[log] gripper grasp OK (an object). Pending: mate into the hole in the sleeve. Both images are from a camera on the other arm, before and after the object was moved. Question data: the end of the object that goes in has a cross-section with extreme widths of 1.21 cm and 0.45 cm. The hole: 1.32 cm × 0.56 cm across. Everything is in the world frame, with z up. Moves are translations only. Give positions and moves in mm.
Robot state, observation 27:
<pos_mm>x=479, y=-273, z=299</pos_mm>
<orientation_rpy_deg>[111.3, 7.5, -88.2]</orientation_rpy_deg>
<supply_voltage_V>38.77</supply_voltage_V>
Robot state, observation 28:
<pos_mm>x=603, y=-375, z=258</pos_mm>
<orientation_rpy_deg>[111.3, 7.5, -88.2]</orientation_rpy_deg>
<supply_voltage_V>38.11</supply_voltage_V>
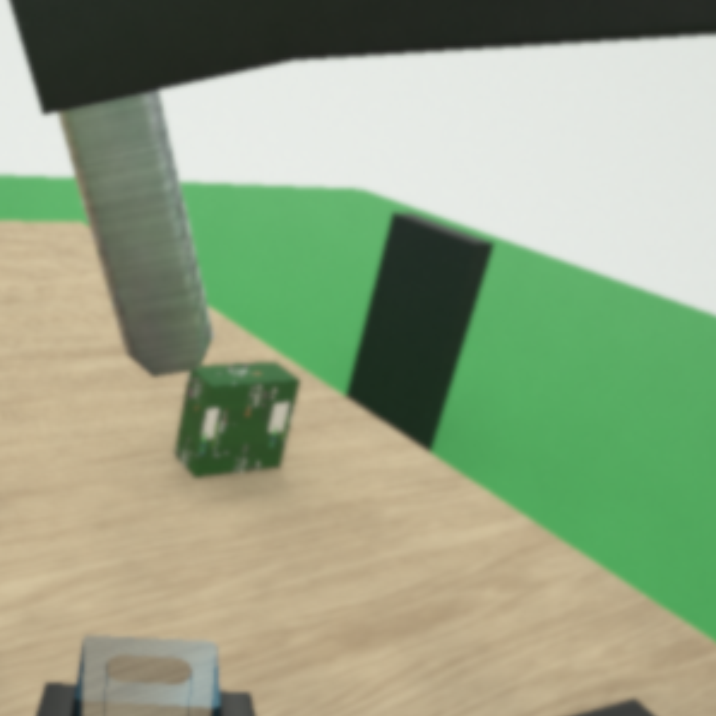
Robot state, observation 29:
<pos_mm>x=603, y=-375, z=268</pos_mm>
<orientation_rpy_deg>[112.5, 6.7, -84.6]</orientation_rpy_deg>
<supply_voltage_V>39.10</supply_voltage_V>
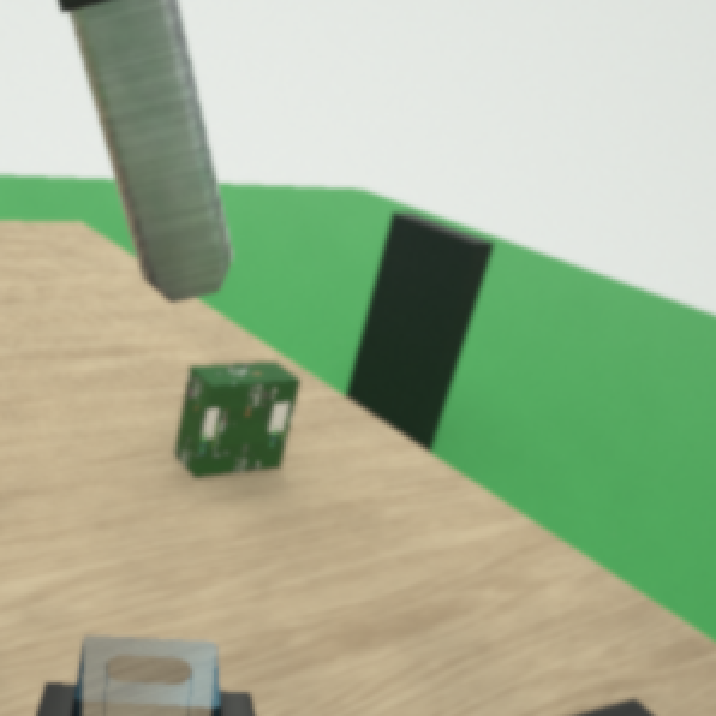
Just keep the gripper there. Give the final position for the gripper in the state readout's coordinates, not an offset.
x=603, y=-375, z=268
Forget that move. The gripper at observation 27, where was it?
x=479, y=-273, z=299
